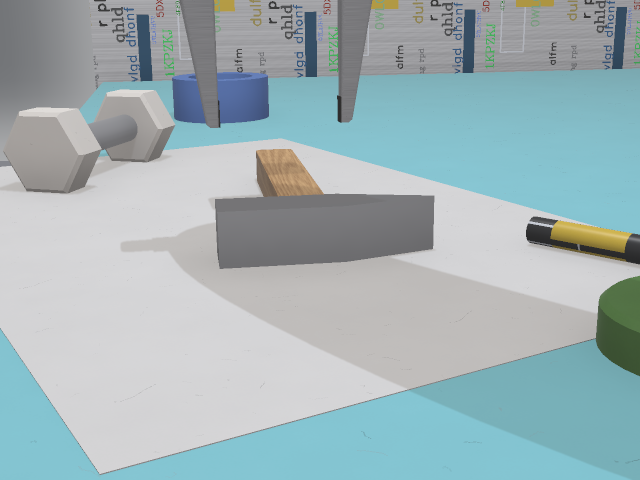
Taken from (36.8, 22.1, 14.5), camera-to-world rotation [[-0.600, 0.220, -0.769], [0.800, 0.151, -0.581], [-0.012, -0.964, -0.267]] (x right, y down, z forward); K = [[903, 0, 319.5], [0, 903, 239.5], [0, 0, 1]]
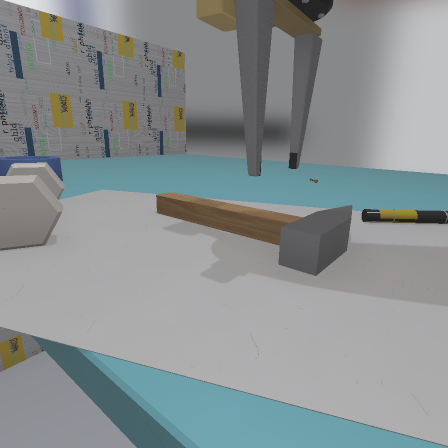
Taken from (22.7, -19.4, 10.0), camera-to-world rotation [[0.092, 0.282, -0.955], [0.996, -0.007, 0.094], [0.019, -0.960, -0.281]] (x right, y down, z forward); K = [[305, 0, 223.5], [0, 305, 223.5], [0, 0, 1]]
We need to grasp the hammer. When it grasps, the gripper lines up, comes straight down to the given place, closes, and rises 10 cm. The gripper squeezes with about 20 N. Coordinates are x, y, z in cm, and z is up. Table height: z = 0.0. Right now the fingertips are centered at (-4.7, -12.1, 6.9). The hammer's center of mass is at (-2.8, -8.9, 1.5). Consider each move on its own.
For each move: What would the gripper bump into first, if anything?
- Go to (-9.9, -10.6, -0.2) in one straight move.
The hammer
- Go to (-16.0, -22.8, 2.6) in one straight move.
Nothing
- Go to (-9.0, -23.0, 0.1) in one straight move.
The hammer
